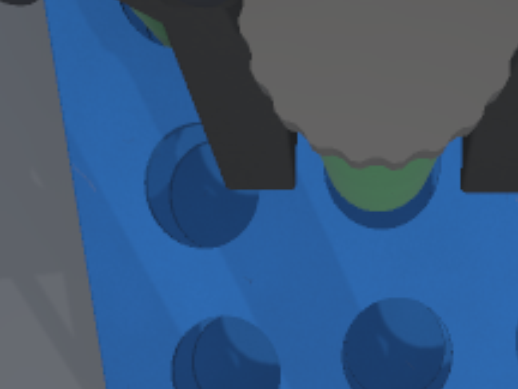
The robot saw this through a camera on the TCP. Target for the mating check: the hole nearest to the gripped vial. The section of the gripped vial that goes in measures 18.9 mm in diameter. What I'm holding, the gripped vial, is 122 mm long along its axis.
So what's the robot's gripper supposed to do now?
It's lined up and straight, so guide it straight in.
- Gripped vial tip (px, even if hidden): [378, 153]
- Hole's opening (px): [381, 166]
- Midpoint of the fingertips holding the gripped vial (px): [379, 107]
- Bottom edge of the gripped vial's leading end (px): [378, 206]
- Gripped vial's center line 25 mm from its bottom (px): [379, 137]
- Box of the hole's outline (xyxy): [323, 101, 440, 229]
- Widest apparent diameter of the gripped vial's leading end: 107 px
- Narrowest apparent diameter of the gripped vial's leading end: 96 px
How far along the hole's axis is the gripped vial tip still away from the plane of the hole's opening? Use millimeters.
Can't tell exactly when looking along the axis: probably 9 to 36 mm. A side view would help.
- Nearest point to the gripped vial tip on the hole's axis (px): [382, 153]
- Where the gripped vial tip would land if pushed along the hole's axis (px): [378, 166]
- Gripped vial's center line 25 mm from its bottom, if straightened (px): [379, 137]
